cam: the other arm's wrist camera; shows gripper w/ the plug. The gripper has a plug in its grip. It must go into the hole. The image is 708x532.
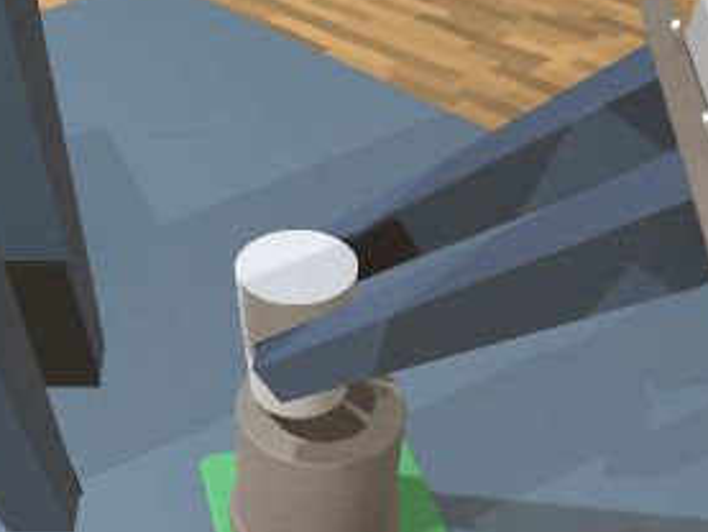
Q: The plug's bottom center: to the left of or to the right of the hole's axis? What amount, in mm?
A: 5 mm left
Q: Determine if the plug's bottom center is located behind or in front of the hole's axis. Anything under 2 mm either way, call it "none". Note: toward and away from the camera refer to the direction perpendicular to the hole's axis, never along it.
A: behind
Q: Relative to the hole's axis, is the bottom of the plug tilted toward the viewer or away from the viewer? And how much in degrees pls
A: 2° away
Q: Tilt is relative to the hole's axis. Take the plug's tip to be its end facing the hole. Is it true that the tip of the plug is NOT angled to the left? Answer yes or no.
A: yes
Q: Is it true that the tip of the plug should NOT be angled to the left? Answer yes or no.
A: no
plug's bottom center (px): x=299, y=383
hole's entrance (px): x=322, y=403
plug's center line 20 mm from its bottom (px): x=297, y=312
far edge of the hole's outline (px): x=323, y=367
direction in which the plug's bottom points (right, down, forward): [-0.01, 0.71, 0.71]
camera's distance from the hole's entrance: 21.5 cm
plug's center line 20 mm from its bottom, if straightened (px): x=302, y=310
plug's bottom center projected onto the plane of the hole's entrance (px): x=298, y=393
